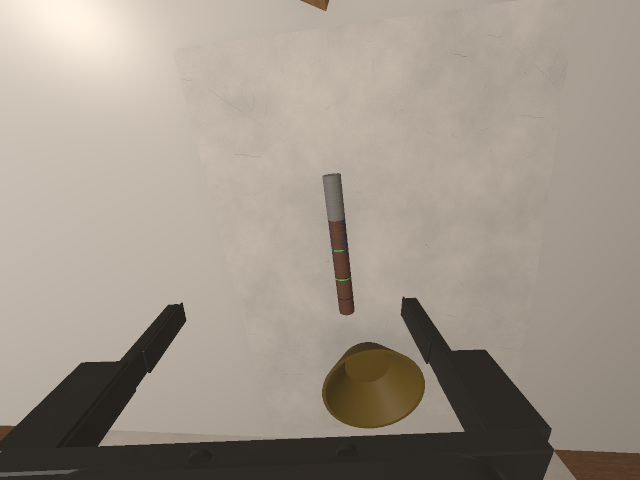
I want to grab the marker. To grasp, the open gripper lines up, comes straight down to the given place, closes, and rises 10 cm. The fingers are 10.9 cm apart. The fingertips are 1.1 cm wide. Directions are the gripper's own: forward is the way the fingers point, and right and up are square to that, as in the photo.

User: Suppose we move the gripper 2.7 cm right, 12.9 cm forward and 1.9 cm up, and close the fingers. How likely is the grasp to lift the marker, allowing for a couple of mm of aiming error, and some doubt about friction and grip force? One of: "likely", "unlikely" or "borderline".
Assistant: likely

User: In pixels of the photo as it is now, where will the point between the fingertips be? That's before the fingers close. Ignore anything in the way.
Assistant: (330, 210)

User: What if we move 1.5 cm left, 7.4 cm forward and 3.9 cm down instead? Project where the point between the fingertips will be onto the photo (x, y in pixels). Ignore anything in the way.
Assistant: (282, 299)

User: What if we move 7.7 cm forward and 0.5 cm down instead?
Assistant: (299, 258)

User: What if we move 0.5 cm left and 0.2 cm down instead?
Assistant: (283, 313)

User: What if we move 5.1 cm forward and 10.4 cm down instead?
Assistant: (303, 384)
